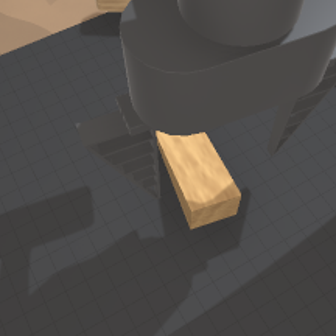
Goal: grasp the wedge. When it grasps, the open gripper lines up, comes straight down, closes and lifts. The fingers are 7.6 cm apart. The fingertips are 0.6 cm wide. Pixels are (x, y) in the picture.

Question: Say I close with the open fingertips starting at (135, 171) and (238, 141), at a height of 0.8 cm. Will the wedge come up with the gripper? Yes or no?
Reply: Yes
